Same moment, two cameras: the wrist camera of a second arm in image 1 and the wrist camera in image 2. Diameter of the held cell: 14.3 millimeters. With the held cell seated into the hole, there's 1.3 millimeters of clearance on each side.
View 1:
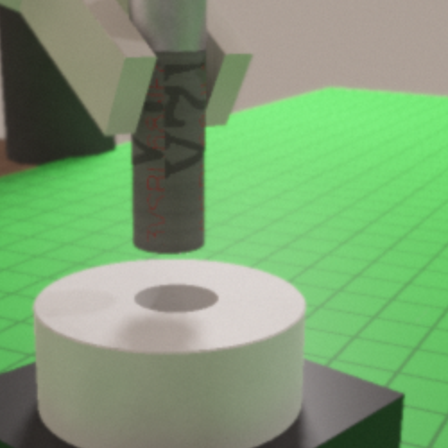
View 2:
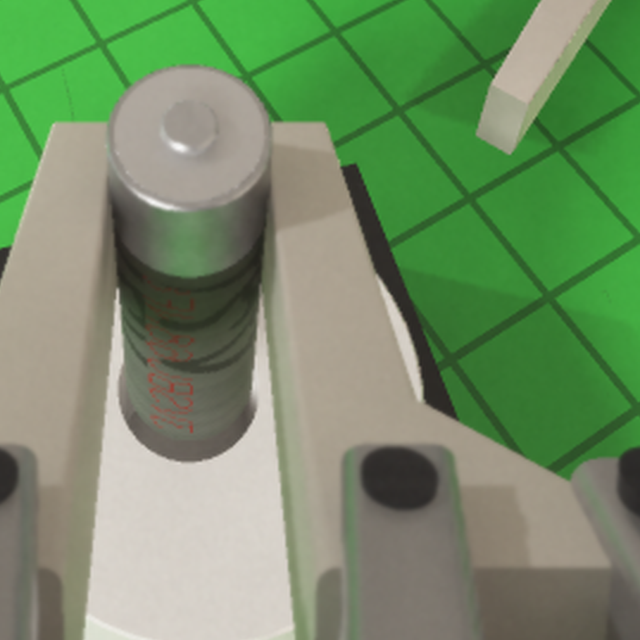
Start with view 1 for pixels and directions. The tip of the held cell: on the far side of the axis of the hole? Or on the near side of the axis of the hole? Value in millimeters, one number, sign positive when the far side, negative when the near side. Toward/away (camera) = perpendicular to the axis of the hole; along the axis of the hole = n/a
2.4
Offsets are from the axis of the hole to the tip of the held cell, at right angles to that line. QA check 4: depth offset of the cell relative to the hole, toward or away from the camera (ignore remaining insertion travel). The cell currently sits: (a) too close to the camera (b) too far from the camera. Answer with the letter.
b
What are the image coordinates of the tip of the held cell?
(168, 245)
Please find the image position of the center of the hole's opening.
(176, 297)
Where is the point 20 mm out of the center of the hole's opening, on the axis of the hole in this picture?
(176, 200)
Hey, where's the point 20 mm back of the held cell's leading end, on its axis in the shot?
(168, 145)
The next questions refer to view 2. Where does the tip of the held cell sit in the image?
(189, 375)
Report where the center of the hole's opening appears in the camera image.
(188, 386)
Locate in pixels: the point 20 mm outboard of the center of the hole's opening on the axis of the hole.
(188, 311)
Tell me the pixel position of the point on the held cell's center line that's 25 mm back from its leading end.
(189, 269)
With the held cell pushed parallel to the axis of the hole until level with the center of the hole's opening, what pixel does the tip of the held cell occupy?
(189, 411)
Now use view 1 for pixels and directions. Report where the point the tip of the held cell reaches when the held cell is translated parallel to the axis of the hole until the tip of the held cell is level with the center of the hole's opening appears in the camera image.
(169, 293)
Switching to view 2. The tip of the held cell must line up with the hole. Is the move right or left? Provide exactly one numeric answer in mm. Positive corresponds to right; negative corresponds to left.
-0.1
